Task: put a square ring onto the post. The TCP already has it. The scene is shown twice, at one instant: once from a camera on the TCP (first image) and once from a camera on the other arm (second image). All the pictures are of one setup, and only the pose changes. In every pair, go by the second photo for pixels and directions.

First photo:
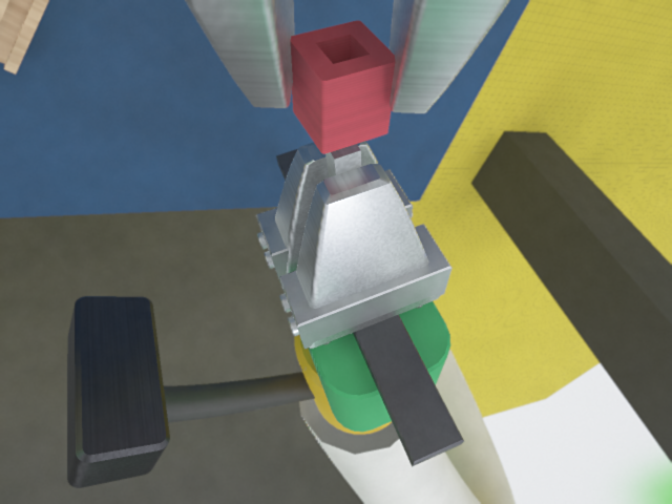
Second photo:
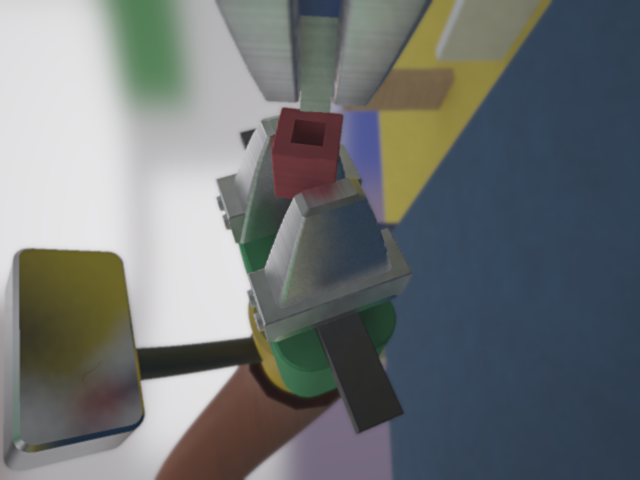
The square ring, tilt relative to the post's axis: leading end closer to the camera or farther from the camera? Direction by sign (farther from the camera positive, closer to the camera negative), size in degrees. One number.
-6

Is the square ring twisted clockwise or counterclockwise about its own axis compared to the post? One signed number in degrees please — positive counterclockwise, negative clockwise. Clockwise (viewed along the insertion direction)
5

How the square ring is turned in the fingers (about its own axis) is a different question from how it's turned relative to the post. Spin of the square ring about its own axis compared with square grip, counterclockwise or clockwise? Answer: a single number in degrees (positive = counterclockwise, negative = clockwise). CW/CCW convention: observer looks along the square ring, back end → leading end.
28
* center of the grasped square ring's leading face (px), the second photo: (308, 132)

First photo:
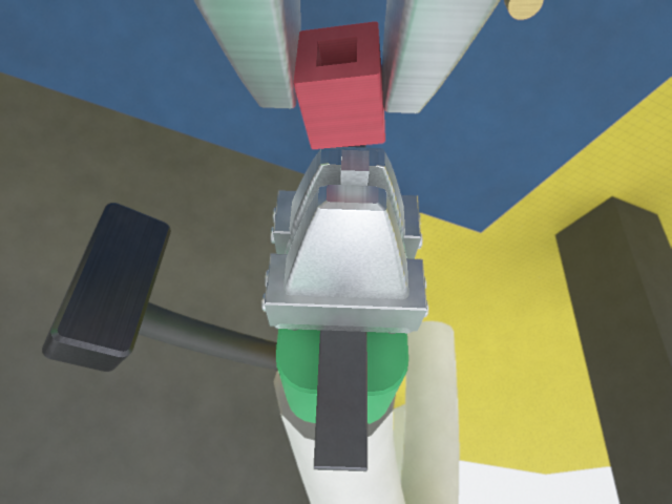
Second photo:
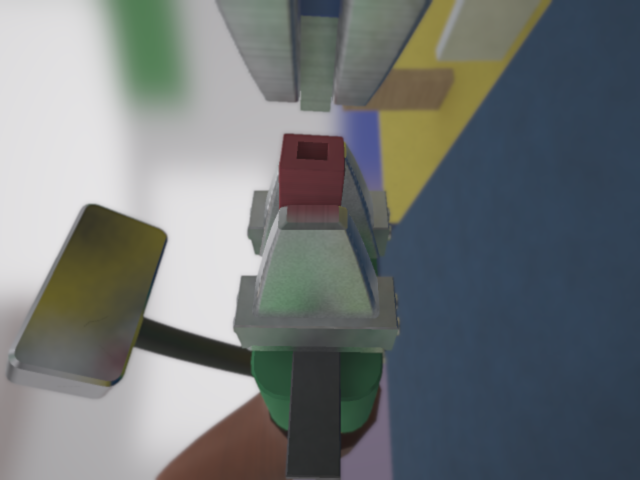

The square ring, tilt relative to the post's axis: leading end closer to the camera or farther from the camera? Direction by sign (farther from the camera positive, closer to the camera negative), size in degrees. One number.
10

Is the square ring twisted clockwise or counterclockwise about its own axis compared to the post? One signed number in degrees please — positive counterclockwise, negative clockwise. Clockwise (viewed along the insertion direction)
0

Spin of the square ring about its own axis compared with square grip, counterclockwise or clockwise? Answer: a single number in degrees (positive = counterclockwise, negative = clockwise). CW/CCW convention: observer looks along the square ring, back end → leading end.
0
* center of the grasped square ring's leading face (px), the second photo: (312, 150)

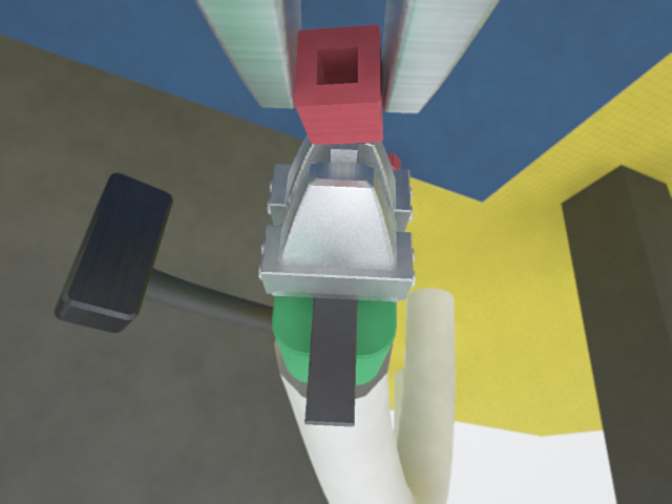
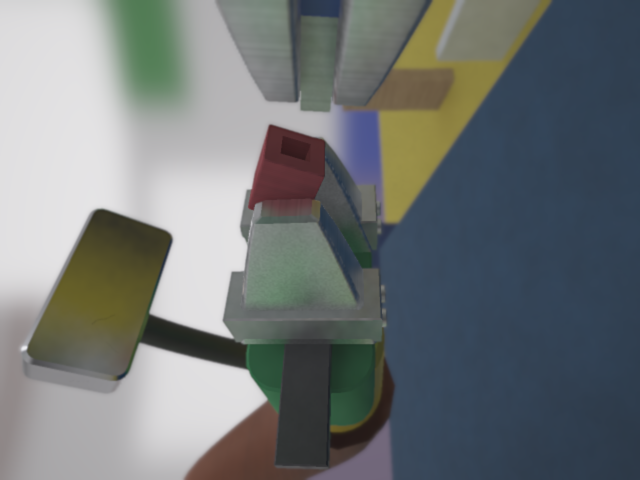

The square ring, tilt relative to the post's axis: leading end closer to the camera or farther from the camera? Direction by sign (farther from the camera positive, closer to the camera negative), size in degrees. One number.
7

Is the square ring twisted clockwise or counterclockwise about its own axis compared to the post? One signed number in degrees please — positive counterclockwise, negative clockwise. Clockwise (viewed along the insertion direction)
1

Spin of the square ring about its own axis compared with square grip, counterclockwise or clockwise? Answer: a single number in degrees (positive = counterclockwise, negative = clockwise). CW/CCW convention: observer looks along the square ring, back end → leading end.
1
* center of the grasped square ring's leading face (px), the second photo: (296, 148)

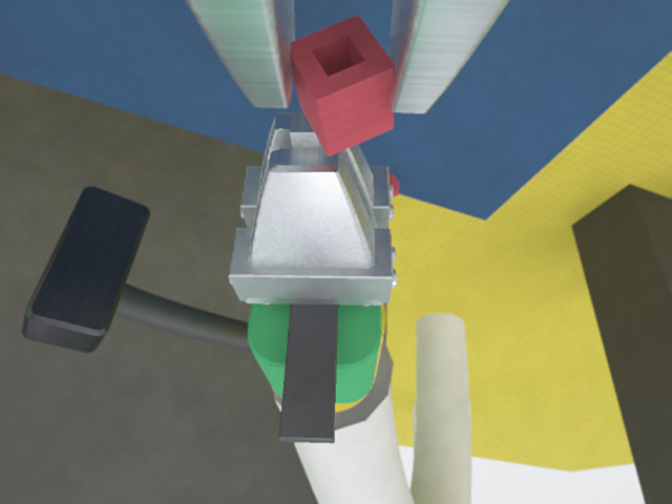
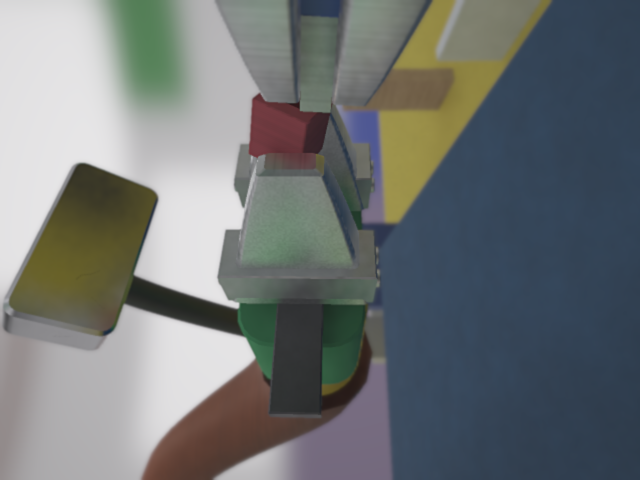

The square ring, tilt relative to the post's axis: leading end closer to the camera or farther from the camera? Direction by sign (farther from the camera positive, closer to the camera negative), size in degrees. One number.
5

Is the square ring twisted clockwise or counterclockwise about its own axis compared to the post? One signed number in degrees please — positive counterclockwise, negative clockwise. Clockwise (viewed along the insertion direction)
25

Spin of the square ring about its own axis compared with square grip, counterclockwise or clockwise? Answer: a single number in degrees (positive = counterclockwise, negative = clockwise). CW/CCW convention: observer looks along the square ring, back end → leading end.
26
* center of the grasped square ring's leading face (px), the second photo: (294, 96)

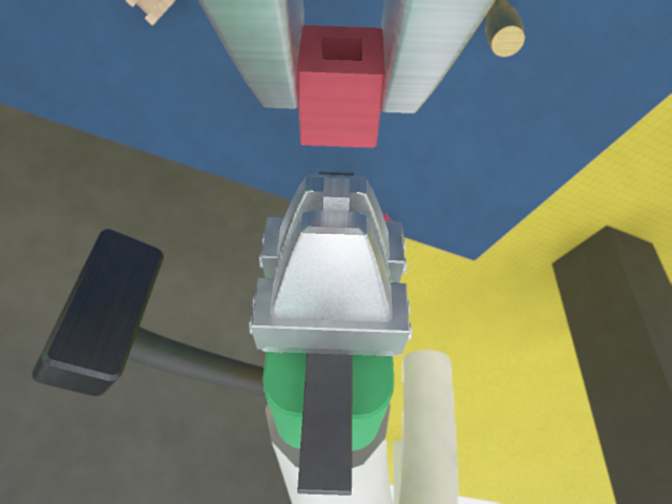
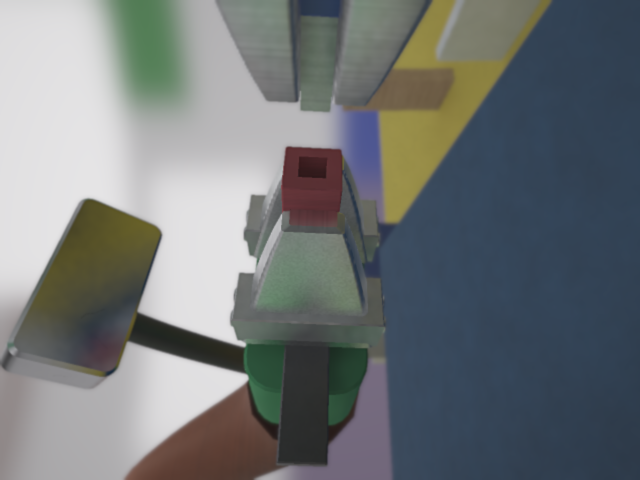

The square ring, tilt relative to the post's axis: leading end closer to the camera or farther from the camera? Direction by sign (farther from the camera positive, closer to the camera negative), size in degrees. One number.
0

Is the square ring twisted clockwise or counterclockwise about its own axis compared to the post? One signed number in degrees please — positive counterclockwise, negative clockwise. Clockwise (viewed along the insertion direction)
0

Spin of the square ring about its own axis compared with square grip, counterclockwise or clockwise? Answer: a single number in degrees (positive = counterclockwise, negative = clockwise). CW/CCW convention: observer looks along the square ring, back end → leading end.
0
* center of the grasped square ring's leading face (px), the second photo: (312, 167)

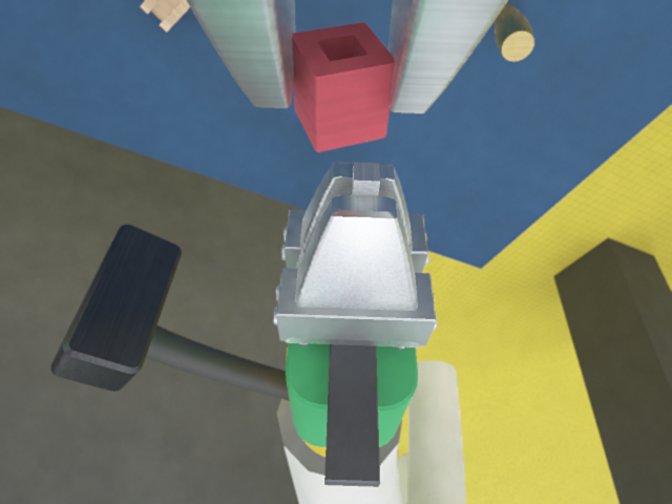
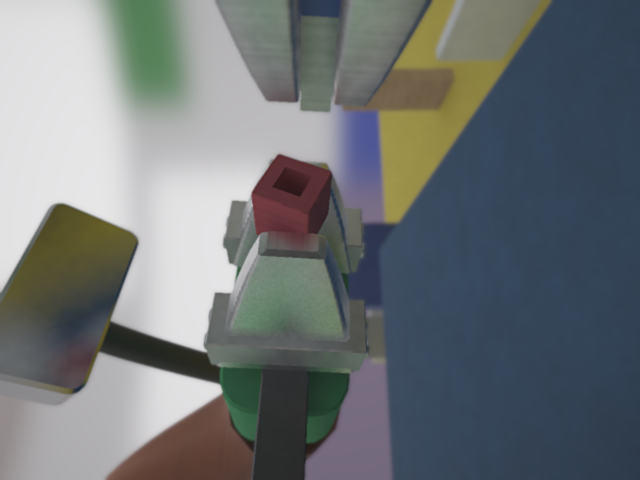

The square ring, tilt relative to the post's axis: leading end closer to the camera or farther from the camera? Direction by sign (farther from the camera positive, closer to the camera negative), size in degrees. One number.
0

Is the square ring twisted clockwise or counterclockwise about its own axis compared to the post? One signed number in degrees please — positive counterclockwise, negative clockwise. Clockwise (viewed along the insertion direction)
22

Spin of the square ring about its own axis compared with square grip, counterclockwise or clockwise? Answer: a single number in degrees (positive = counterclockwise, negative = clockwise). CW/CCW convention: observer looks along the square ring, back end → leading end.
22
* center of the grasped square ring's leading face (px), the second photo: (292, 181)
